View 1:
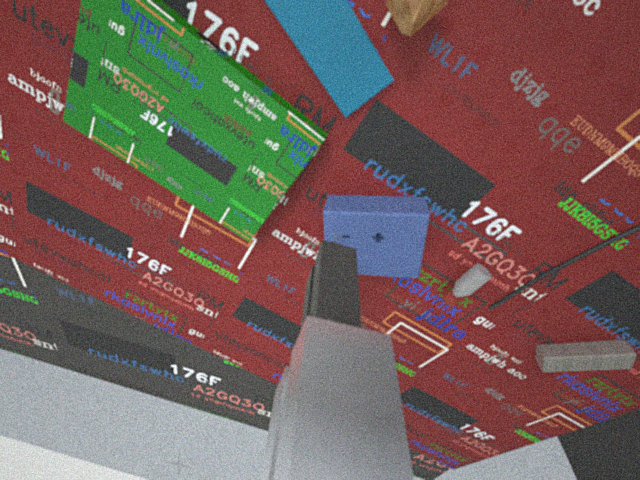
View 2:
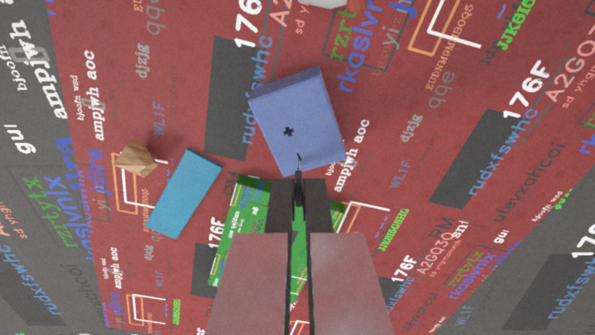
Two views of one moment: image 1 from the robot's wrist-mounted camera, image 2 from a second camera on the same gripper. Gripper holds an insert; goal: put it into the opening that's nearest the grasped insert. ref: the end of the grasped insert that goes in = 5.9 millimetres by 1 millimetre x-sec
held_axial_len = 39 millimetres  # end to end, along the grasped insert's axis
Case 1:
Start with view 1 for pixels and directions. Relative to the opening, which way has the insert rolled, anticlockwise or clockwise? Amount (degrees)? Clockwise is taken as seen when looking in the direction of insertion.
Hard to tell from this view: probably between 23° clockwise and 5° anticlockwise. A closer look or another angle would help.
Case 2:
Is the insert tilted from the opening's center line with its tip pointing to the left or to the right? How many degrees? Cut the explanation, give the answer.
right, 4°
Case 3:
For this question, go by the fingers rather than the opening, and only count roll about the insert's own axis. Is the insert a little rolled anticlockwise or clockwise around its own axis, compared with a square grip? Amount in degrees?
Unclear from this view: probably between 16° clockwise and 12° anticlockwise. I'd look again from closer, or from another side.
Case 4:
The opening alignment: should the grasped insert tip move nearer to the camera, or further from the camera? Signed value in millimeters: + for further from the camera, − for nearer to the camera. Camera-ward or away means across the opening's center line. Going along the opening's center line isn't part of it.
1
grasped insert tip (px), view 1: (338, 234)
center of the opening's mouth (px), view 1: (345, 236)
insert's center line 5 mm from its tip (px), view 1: (336, 238)
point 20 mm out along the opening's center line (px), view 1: (341, 256)
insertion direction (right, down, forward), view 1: [0.16, -0.55, 0.82]
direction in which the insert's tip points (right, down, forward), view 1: [0.22, -0.54, 0.81]
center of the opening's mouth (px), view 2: (299, 156)
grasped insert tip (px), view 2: (298, 162)
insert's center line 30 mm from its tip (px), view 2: (298, 191)
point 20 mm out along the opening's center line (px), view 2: (298, 173)
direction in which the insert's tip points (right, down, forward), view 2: [0.01, -0.60, 0.80]
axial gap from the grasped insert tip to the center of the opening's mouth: 0 mm
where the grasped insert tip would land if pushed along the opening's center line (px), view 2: (299, 162)
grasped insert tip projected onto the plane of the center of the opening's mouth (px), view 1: (338, 234)
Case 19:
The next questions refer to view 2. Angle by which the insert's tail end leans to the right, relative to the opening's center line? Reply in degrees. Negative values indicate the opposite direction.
1
